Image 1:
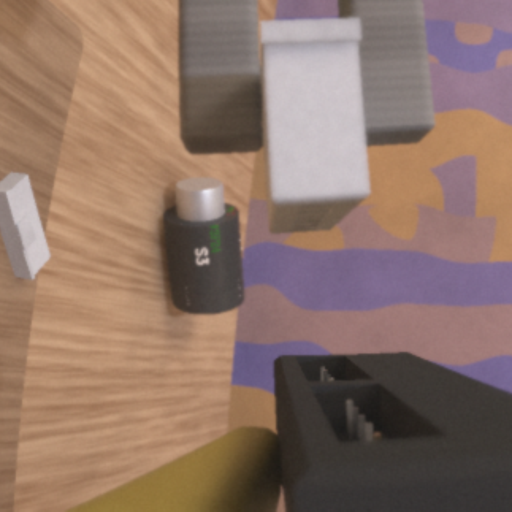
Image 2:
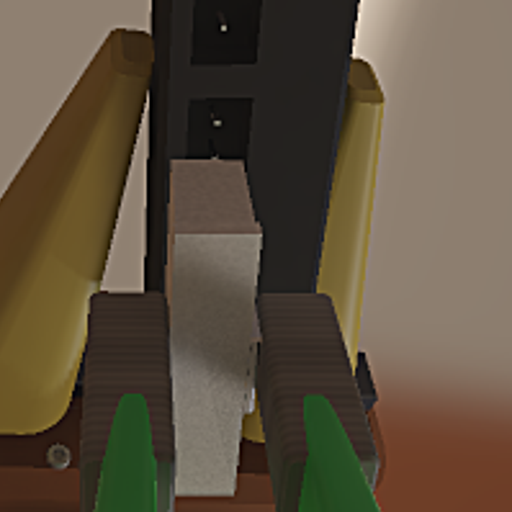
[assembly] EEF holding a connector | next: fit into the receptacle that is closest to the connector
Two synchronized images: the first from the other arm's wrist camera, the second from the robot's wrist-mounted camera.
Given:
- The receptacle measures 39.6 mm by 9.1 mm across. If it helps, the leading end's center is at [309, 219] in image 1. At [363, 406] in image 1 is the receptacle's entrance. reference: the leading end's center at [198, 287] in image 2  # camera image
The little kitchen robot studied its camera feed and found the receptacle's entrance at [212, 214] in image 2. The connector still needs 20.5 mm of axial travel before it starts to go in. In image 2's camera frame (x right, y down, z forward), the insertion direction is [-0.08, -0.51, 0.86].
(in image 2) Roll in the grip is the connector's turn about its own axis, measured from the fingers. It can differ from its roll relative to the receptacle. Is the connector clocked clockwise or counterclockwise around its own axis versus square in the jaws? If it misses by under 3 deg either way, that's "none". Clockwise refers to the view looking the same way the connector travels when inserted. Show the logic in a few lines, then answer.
Across its leading end, its midline runs from [165, 286] to [230, 287]
Square in the fingers, that would run from [165, 286] to [230, 287]
So it's rolled about 0°
Answer: none
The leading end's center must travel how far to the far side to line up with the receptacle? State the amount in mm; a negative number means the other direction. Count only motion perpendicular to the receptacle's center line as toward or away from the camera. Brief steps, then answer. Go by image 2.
Image 2: leading end at [198, 287], receptacle at [212, 214]
Image 1: leading end at [309, 219], receptacle at [363, 406]
Let g be the gap along the axis, d the offset away from image 2's camera, and s the offset to the right in image 2
s ≈ -4.2 mm
In image 2 it looks 8.7 mm out along the axis: 0.59 g + 0.81 d + 0.02 s = 8.7
In image 1 it looks 20.6 mm out along the axis: 0.99 g - 0.14 d + 0.05 s = 20.6
Solving: g = 20.4 mm, d = -4.0 mm
Answer: 4.0
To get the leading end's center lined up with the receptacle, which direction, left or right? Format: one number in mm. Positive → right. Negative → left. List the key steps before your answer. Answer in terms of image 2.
Leading end at [198, 287], receptacle at [212, 214]
Gap along the axis ≈ 20.5 mm
Pushed straight in, it lands at [180, 198]
Its miss has a component of 28.0 px left
Scale that way ≈ 6.65 px/mm
Offset = 28.0 / 6.65 = 4.2 mm
Answer: 4.2
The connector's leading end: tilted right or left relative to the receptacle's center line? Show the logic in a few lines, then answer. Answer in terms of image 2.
Leading end at [198, 287]
10 mm back along its center line: [203, 340]
If it were straight, that would be at [208, 340]
The difference has a component of 5.1 px left
At about 8.31 px/mm, that's 5.1 / 8.31 = 0.6 mm
Its tail end leans asin(0.6 / 10) = 3° that way, so its leading end points right
Answer: right
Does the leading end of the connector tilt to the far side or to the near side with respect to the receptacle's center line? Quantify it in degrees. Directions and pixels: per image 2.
1 deg to the far side
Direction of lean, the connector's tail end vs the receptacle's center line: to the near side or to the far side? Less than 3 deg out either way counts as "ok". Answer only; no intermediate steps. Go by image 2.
ok
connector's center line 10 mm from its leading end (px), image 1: [302, 131]
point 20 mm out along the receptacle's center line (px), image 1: [357, 221]
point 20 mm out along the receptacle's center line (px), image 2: [234, 300]
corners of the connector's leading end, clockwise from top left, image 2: [170, 158], [242, 159], [221, 395], [161, 395]
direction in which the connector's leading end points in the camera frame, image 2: [-0.01, -0.51, 0.86]
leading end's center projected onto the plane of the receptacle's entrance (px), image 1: [314, 404]
